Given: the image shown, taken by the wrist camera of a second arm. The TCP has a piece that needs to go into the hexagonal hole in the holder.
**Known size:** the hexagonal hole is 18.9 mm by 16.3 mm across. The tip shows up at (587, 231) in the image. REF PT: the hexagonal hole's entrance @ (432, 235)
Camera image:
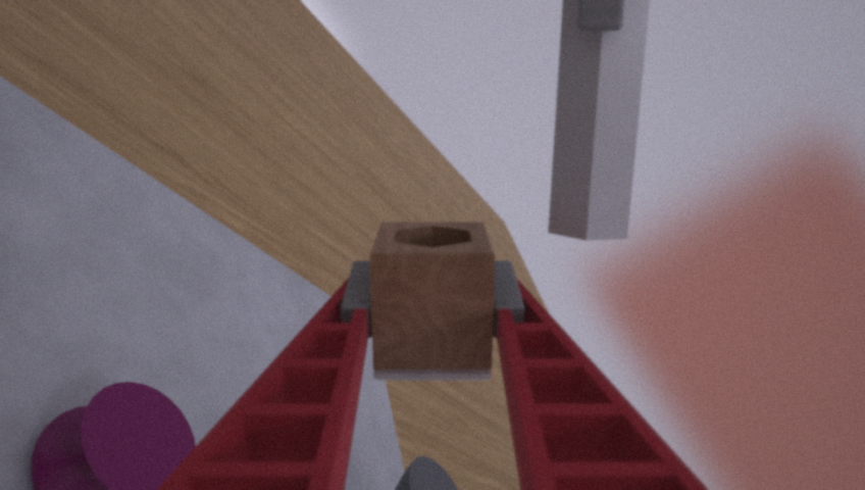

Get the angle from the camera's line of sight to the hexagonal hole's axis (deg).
75°

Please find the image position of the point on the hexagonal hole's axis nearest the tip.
(432, 231)

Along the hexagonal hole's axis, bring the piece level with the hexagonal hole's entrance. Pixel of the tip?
(587, 235)

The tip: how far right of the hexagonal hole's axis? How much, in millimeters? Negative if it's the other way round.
33

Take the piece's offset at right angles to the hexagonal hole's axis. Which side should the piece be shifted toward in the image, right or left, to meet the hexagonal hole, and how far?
Left, 33 mm

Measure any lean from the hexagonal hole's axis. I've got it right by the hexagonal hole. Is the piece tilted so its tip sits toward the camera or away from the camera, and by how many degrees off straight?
Tip toward the camera, 2°

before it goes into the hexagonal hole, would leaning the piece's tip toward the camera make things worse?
yes

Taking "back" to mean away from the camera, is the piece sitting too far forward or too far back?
too far back

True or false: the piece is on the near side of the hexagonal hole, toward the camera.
False

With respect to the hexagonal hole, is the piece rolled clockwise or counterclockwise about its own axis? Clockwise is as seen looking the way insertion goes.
Clockwise
